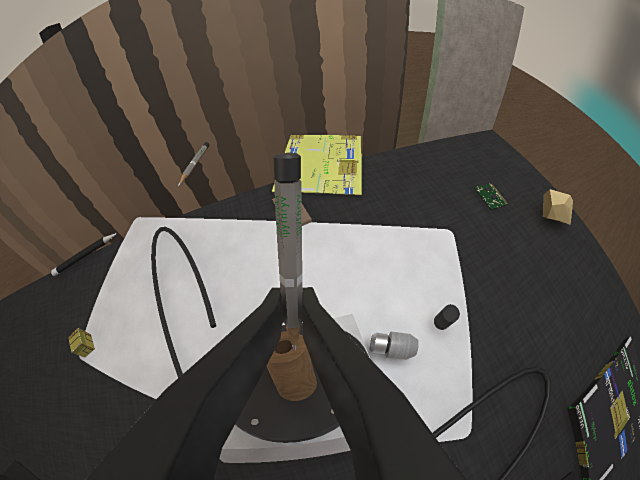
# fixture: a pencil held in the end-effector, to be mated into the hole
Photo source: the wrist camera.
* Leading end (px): x=294, y=349
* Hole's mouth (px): x=283, y=345
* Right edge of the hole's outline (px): x=292, y=343
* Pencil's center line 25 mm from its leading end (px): x=292, y=315
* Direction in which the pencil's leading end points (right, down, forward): [0.00, 0.91, 0.41]
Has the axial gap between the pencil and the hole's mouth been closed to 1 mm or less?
Yes
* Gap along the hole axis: 0.2 mm
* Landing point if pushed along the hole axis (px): x=294, y=350
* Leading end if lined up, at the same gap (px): x=282, y=345
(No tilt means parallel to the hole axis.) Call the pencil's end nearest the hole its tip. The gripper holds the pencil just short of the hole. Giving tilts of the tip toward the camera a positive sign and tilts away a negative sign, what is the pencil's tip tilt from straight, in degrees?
-7°
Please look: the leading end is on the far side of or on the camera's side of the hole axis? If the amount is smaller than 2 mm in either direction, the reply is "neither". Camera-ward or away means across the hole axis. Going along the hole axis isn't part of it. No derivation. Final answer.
Camera's side
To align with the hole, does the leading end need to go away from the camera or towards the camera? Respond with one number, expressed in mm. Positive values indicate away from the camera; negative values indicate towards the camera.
6.0
